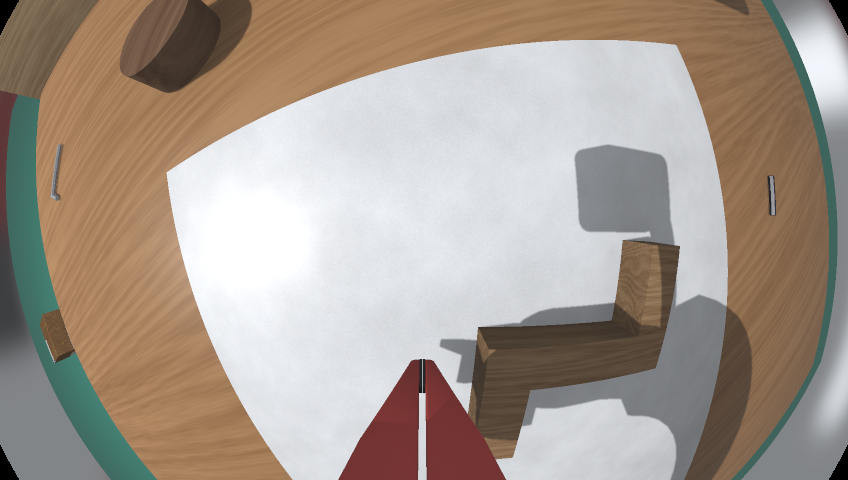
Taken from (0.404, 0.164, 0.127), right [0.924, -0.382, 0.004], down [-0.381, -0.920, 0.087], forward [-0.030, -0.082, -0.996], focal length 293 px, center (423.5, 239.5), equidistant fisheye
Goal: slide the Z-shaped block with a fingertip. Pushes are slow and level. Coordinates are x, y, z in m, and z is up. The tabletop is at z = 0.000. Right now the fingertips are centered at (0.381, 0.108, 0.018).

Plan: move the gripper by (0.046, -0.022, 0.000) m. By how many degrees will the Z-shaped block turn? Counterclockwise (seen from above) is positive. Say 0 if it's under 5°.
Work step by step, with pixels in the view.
The push goes from (422, 362) to (537, 361).
In the view, it goes mostly right.
The center of mass is at (577, 352). Projected to the push's height, it's at (582, 357).
The push's line passes through the center of mass.
Pushing right, through the center of mass, slides it with almost no turn.
Answer: 0
